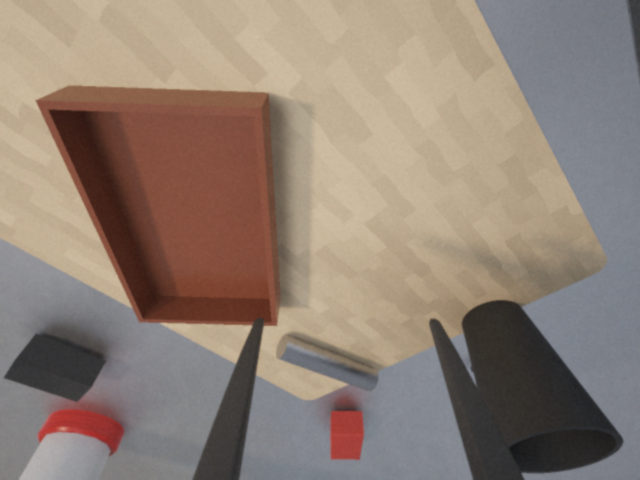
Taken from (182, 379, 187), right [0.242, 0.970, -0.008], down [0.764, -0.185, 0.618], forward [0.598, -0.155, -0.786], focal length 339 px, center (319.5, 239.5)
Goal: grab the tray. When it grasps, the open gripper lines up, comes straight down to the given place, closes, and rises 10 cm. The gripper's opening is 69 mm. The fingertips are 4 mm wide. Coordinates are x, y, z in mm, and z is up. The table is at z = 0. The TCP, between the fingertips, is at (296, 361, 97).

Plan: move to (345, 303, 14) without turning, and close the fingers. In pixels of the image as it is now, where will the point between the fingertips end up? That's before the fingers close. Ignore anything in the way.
(275, 283)

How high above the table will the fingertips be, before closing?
14 mm

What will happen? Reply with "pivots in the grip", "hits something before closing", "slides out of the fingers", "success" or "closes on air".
success
